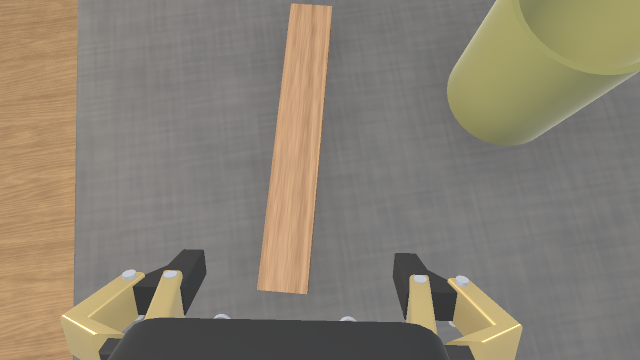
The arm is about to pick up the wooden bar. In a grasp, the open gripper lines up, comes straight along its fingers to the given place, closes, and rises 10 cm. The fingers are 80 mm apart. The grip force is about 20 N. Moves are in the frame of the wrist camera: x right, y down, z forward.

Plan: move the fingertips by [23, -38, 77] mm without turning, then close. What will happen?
A finger hits the wooden bar on the way in.

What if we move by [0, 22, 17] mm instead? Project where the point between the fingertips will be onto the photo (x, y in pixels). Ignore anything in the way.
[301, 301]

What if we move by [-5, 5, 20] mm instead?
[291, 265]

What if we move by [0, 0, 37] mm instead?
[303, 248]
